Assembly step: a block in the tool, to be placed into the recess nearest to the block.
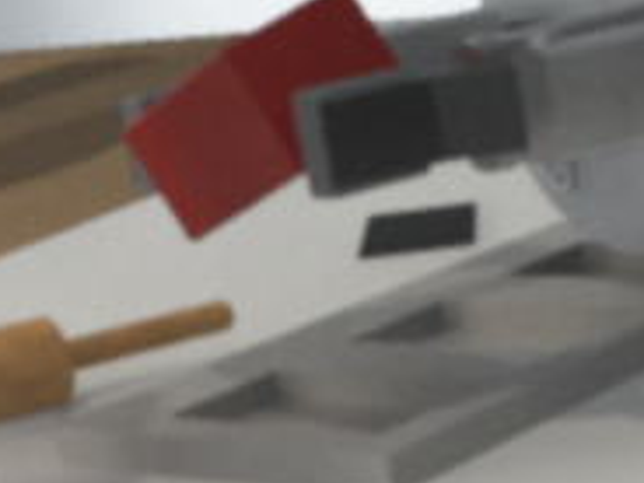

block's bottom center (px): (303, 173)
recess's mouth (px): (325, 400)
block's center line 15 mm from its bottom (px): (248, 88)
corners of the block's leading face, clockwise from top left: (198, 241), (302, 171), (414, 102), (303, 175)
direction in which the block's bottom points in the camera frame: [0.53, 0.84, 0.06]
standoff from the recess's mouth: 34.4 mm
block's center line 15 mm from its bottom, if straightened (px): (287, 74)
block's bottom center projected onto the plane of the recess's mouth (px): (336, 395)
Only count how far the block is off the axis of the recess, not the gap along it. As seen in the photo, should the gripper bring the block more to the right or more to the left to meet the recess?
It should bring it more to the left.
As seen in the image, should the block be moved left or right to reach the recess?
Left
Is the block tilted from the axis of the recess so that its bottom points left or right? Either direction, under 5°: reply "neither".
right
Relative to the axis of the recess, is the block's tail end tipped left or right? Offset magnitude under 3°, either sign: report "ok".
left
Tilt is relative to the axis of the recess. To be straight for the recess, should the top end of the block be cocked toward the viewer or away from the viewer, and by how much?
Toward the viewer, 10°
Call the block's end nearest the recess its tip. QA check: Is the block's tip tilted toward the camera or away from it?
The tip is tilted 10° toward the camera.
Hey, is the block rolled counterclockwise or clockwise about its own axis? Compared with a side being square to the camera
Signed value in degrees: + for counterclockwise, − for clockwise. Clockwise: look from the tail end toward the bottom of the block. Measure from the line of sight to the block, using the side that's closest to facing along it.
30
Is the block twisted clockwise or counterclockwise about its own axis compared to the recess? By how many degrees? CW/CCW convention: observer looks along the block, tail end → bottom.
clockwise, 16°
